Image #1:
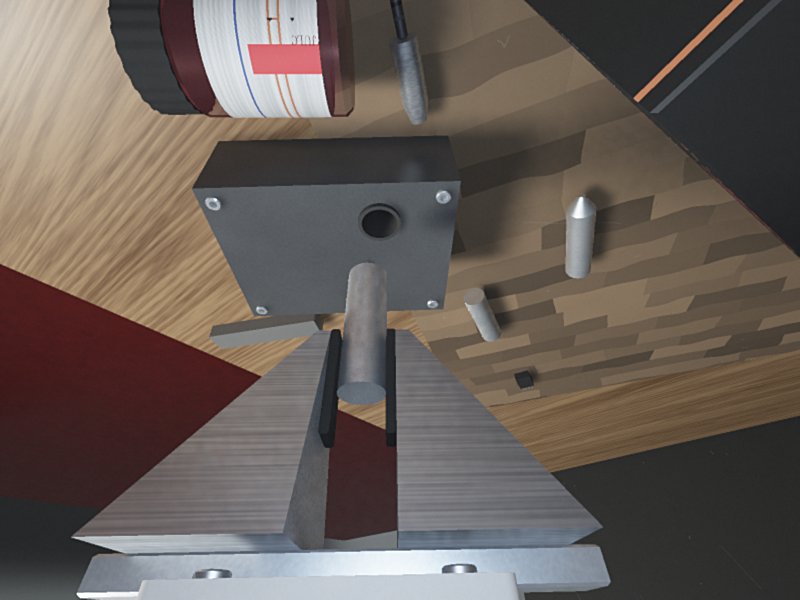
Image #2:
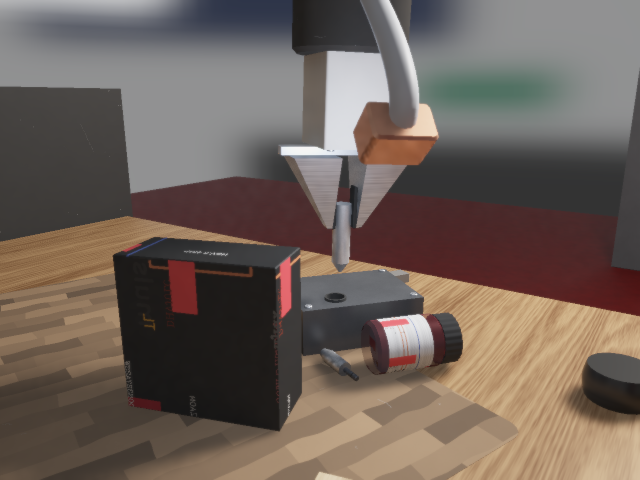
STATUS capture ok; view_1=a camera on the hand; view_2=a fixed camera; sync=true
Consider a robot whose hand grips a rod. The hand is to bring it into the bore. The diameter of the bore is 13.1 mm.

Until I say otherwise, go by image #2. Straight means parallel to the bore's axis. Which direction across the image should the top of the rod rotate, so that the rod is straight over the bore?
Left
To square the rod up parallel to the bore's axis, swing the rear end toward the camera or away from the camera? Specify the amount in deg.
Away, 1°
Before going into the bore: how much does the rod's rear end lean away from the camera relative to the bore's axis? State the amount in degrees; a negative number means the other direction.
-1
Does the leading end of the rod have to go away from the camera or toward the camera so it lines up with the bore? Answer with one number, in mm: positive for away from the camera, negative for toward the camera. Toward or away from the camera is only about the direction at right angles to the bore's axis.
-2.7
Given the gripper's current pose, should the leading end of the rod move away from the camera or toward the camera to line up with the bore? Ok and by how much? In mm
Toward, 2.7 mm
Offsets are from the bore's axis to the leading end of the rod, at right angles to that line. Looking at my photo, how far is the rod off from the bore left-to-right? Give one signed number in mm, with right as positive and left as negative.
+3.1 mm
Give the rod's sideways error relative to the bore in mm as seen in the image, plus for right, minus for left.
+3.1 mm
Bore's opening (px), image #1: (379, 224)
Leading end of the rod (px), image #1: (369, 261)
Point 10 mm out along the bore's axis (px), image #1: (379, 242)
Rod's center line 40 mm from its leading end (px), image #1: (363, 361)
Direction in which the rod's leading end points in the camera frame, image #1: [-0.02, -0.74, 0.67]
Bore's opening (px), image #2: (335, 296)
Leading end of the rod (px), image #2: (339, 271)
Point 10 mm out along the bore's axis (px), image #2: (335, 283)
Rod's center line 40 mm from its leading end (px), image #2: (342, 216)
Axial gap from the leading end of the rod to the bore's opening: 17.9 mm
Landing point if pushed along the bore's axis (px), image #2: (339, 295)
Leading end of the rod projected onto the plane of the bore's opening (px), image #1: (369, 228)
